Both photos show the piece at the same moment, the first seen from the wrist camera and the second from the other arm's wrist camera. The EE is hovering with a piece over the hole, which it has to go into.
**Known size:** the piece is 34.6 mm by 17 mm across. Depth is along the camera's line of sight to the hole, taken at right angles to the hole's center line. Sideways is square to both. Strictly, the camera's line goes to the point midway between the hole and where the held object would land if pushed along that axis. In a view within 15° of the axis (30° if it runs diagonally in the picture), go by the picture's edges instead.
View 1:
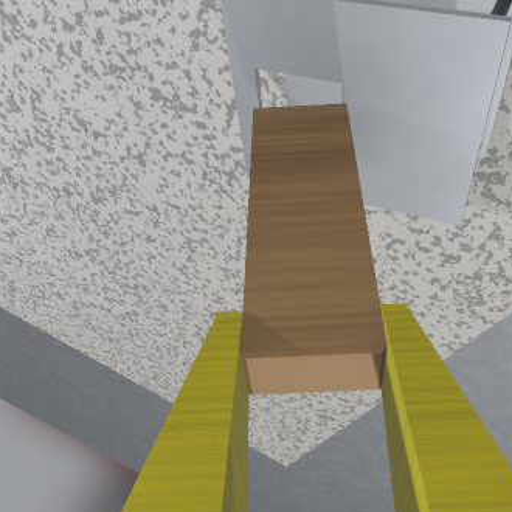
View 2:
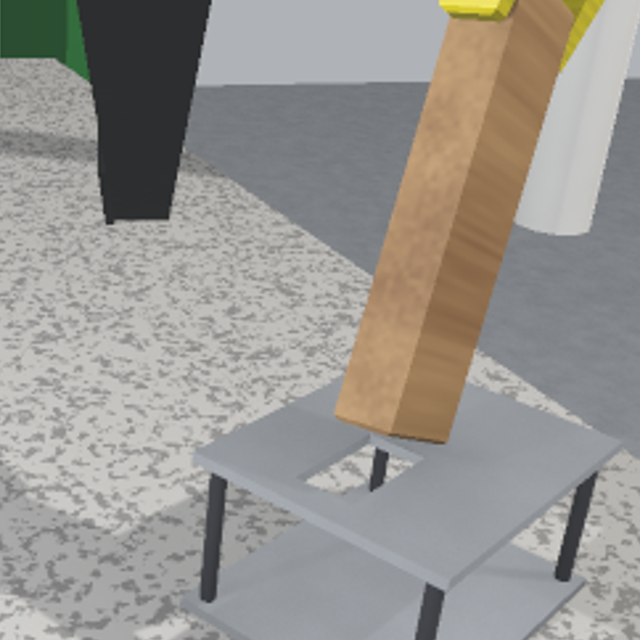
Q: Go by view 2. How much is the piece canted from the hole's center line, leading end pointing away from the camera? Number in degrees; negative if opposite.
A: -24
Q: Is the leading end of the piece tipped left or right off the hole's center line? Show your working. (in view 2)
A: Leading end at (390, 432)
50 mm back along its center line: (444, 251)
If it were straight, that would be at (420, 256)
The difference has a component of 24.7 px right
At about 3.98 px/mm, that's 24.7 / 3.98 = 6.2 mm
Its back end leans asin(6.2 / 50) = 7° that way, so its leading end points left
Final answer: left
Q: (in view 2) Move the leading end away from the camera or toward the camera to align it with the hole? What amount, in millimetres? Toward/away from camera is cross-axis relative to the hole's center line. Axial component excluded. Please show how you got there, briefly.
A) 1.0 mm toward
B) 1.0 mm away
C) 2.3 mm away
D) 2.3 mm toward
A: View 2: leading end at (390, 432), hole at (361, 467)
View 1: leading end at (300, 126), hole at (298, 98)
Let g be the gap along the axis, d the offset away from view 2's camera, and s the offset to the right in view 2
s ≈ 6.1 mm
In view 2 it looks 10.3 mm out along the axis: 0.87 g + 0.49 d - 0.01 s = 10.3
In view 1 it looks 6.9 mm out along the axis: 0.61 g - 0.71 d + 0.34 s = 6.9
Solving: g = 10.6 mm, d = 2.3 mm
Final answer: D
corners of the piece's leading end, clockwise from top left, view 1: (256, 109), (343, 105), (342, 142), (260, 146)
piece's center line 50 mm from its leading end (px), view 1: (304, 203)
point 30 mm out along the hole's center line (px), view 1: (266, 143)
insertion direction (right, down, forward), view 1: [0.38, -0.78, 0.49]
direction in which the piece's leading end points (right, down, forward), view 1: [-0.02, -0.78, 0.62]
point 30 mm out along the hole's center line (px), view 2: (377, 367)
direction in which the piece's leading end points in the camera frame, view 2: [-0.27, 0.96, 0.07]
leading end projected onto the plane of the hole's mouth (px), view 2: (385, 466)
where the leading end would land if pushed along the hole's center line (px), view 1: (310, 111)
